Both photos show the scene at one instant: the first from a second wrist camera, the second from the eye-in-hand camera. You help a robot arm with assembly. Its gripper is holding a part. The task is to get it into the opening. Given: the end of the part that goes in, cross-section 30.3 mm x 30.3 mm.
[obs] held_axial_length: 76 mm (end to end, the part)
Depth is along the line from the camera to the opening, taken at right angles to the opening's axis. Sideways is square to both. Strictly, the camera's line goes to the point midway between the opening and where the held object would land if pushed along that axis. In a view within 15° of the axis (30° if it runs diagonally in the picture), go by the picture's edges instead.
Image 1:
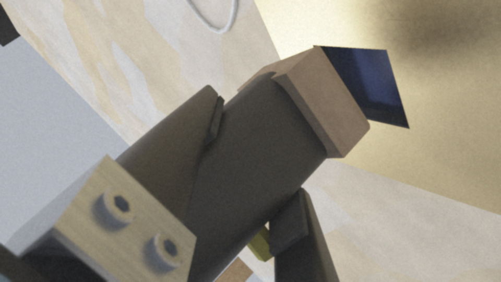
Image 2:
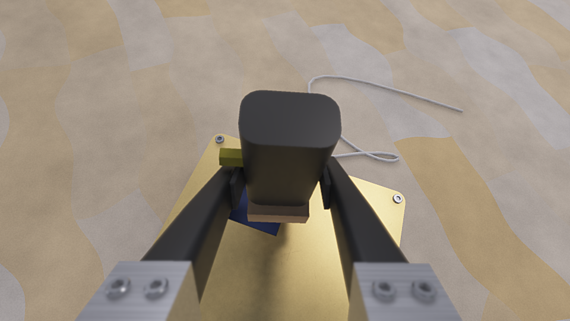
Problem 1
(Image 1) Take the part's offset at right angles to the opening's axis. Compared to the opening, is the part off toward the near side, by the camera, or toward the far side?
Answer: Toward the near side, 5 mm.
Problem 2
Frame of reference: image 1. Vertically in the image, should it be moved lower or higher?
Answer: Lower
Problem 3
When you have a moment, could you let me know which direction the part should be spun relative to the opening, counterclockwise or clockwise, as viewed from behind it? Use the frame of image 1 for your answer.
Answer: Clockwise
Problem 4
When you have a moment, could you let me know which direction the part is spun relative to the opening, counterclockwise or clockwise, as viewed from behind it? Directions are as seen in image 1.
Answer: Counterclockwise
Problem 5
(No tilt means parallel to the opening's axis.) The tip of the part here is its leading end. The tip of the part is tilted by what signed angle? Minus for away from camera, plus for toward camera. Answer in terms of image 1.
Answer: -2°
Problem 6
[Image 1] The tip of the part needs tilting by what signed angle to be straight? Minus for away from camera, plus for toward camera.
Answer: +2°
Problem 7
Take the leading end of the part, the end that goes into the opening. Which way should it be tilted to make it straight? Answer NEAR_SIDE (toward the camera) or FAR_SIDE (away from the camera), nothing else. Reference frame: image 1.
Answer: NEAR_SIDE
